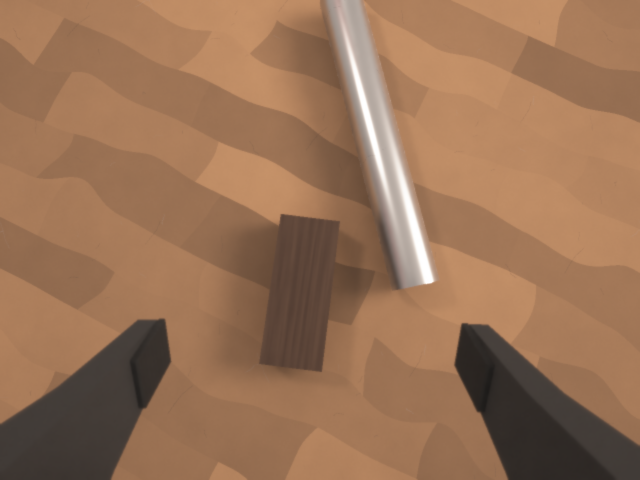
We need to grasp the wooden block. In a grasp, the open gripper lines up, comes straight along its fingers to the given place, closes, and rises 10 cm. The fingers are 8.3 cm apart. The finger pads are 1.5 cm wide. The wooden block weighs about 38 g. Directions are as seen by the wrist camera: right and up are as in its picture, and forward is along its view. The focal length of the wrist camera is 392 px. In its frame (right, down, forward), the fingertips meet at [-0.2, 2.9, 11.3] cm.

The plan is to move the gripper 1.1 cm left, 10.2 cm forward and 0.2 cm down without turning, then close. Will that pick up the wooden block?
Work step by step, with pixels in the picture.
Open fingertips: [221, 295] and [372, 298]
Their height above the table: 2.2 cm
Way in: clear.
The fingers overlap it by 0.6 cm from their tips.
Width at the pads: 3.4 cm
Once gripped, the pads press on it about 10° from head-on.
Weight: about 38 g
Center of mass: [301, 291]
The pads can hold that.
Answer: Yes

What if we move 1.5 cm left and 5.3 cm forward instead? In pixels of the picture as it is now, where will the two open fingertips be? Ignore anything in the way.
[182, 307] and [378, 310]

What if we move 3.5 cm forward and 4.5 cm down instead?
[204, 437] and [424, 439]

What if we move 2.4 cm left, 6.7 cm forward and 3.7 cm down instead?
[174, 383] and [354, 385]

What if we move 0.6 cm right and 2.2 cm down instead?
[190, 418] and [478, 421]
